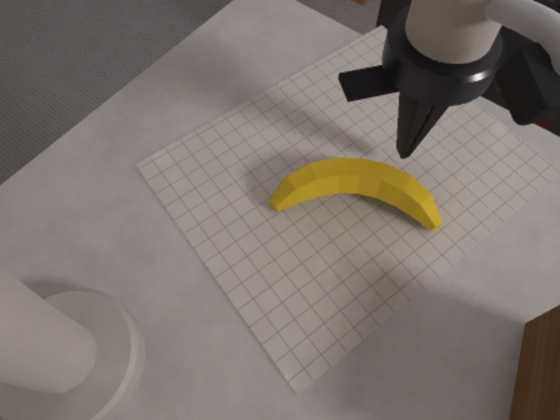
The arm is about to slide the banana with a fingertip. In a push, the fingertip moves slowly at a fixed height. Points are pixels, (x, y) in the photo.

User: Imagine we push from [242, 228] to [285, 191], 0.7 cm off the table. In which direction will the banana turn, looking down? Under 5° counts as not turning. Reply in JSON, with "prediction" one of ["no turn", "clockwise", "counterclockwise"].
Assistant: {"prediction": "clockwise"}
